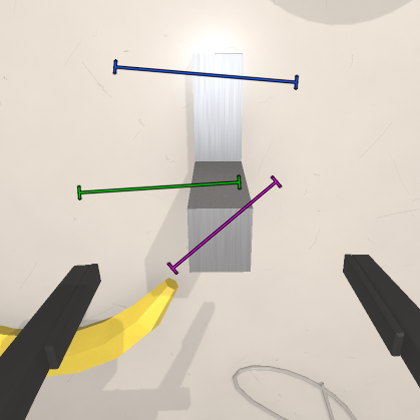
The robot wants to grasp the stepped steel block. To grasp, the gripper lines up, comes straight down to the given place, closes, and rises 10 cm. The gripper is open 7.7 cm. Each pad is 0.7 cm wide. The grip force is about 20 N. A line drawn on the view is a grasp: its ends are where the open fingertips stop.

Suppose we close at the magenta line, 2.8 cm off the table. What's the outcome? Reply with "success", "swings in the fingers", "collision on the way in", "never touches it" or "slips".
slips
